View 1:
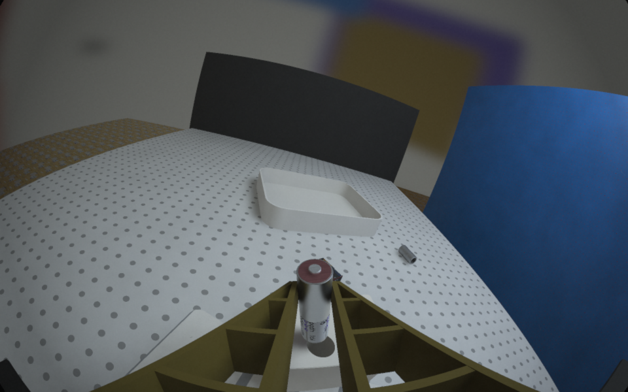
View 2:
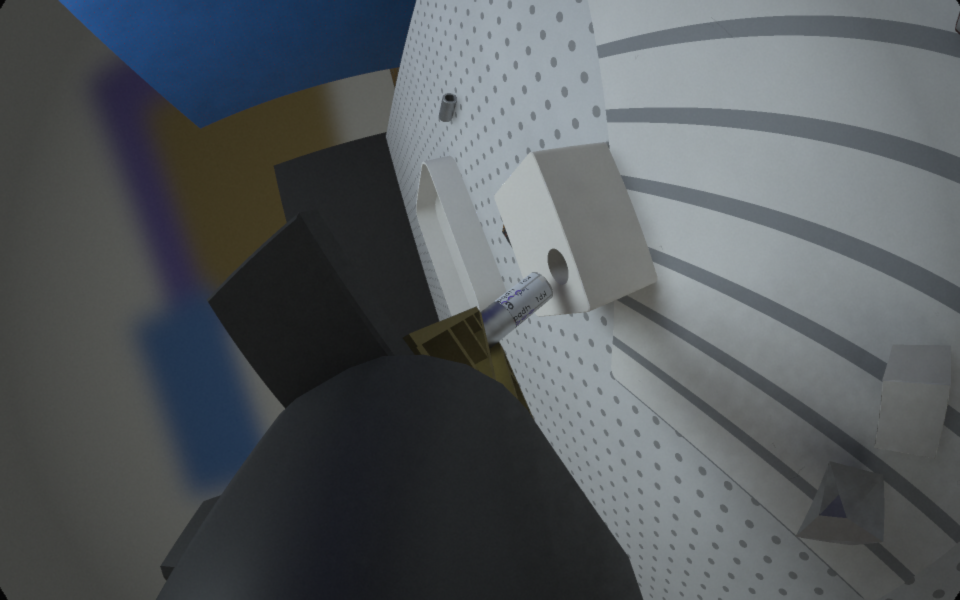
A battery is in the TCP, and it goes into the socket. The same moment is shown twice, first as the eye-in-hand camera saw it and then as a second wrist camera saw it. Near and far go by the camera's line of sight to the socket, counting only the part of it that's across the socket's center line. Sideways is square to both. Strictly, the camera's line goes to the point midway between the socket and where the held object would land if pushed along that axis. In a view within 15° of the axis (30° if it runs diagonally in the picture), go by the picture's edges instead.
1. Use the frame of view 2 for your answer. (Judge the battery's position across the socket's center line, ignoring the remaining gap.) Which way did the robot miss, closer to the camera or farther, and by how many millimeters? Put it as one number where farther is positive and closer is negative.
+3.9 mm
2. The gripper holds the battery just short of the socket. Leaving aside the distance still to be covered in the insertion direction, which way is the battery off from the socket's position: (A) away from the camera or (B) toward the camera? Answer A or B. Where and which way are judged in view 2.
A
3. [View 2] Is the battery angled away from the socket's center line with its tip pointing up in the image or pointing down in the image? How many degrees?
17° up
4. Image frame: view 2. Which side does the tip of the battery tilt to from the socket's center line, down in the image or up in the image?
up
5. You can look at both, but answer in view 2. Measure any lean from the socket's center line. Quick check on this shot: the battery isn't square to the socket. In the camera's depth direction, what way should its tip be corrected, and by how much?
Toward the camera, 2°
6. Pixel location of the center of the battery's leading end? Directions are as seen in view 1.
(314, 332)
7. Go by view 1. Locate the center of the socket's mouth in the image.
(321, 345)
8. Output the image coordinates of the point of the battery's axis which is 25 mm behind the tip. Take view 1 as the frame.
(314, 307)
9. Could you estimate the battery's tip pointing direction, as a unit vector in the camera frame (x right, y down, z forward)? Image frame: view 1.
[0.00, 0.89, 0.45]
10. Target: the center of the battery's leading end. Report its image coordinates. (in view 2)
(542, 284)
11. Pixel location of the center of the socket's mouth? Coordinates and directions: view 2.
(557, 266)
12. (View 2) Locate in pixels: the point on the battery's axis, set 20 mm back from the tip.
(508, 311)
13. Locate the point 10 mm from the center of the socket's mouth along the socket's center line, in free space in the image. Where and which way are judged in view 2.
(538, 273)
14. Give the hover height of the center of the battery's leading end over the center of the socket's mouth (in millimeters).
8.3
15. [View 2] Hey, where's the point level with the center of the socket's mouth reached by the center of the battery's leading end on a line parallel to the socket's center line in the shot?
(557, 279)
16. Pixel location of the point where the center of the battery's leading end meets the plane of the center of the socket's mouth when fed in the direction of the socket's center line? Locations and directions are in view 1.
(310, 339)
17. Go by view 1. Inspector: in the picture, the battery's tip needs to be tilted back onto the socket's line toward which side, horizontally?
Left
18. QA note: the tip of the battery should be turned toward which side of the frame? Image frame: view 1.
Left
